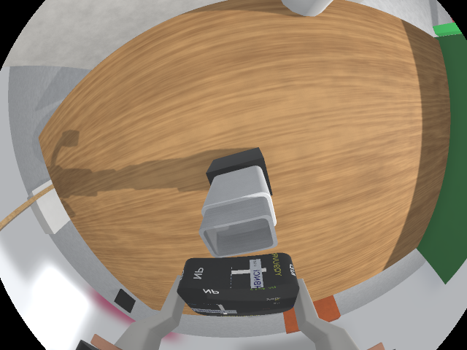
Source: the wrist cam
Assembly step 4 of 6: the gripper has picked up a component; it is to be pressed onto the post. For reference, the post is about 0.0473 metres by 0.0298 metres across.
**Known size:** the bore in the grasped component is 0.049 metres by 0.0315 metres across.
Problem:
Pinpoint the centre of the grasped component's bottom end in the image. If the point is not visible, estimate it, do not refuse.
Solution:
(239, 276)
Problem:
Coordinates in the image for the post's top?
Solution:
(239, 239)
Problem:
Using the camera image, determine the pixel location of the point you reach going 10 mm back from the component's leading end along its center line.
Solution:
(239, 292)
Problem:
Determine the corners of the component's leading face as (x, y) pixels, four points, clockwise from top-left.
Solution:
(181, 256), (292, 249), (286, 286), (201, 290)
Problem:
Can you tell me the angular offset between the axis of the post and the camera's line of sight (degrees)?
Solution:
45
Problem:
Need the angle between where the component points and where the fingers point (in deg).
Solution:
3
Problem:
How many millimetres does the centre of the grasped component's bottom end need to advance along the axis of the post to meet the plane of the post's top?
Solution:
27 mm
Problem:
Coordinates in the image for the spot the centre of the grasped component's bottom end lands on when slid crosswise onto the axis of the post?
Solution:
(238, 274)
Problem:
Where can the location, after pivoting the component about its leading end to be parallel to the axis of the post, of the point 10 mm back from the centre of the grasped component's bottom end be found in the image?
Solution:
(239, 292)
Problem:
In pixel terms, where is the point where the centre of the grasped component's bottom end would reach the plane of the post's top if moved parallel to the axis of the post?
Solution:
(240, 242)
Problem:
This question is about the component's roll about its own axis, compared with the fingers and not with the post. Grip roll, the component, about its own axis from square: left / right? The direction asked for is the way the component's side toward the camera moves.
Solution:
Left
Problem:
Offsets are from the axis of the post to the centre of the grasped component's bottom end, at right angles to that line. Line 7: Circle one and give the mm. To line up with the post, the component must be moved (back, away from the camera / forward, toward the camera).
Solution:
Forward, toward the camera, 2 mm
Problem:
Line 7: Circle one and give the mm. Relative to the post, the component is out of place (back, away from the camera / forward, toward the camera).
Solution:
Back, away from the camera, 2 mm
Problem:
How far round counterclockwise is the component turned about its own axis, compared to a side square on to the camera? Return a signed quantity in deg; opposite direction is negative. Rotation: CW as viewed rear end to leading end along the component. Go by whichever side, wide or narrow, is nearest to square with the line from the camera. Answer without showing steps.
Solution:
+7
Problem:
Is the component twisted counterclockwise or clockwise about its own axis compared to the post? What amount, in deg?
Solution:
9° clockwise
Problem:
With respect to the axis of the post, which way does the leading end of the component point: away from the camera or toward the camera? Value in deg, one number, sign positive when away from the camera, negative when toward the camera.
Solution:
0
